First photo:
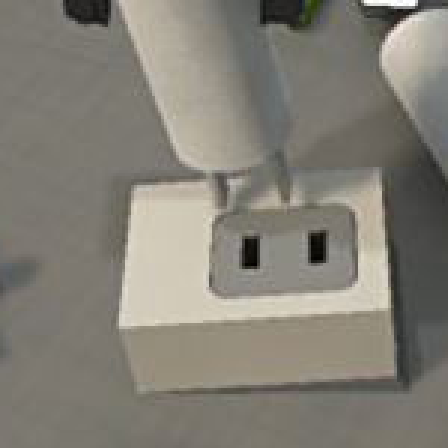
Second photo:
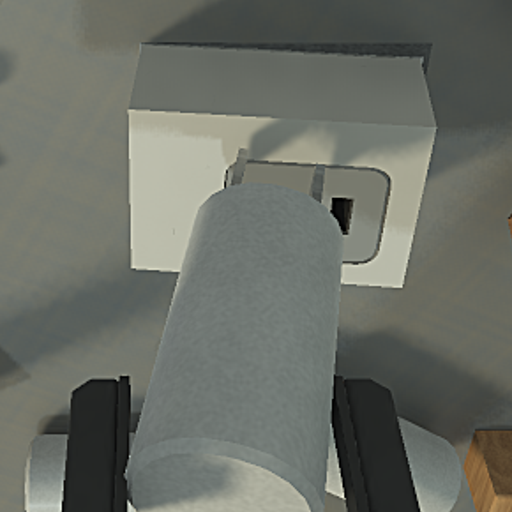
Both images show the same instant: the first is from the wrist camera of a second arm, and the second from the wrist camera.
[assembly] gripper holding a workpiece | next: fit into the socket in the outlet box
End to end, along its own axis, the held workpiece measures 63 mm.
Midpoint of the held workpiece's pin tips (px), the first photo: [256, 197]
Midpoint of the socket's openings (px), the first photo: [283, 249]
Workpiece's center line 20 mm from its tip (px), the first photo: [230, 121]
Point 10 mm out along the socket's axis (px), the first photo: [278, 213]
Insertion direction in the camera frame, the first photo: [0.10, 0.67, 0.74]
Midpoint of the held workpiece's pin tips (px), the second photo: [279, 170]
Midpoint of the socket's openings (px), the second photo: [303, 214]
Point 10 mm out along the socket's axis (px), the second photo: [305, 254]
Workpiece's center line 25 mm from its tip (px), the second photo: [261, 274]
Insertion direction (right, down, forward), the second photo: [0.10, -0.58, 0.81]
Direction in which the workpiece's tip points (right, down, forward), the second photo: [0.21, -0.55, 0.81]
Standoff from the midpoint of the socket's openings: 2.7 mm
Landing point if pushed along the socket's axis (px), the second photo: [278, 159]
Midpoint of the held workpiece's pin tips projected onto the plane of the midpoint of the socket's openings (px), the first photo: [257, 207]

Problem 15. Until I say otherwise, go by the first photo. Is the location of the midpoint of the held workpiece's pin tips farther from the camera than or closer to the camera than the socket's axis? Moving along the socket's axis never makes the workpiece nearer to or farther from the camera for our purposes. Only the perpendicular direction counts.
Farther

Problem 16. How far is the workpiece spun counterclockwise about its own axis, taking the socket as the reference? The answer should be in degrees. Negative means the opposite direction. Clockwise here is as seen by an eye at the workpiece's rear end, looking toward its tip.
-5

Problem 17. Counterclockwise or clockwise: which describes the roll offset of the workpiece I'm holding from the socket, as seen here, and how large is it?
Clockwise, 5°.

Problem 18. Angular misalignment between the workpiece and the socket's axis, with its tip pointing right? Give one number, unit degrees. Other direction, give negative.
6

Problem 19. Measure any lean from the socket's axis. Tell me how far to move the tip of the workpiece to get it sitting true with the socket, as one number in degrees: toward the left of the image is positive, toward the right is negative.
6°

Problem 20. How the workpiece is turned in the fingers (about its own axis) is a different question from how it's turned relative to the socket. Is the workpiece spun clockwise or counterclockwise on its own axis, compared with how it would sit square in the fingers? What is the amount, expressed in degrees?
5° clockwise

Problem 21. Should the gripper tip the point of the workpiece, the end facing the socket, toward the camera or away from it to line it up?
Away from it

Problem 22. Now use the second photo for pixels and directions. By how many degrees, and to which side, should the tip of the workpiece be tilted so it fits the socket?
6° to the left

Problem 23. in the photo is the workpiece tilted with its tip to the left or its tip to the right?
right
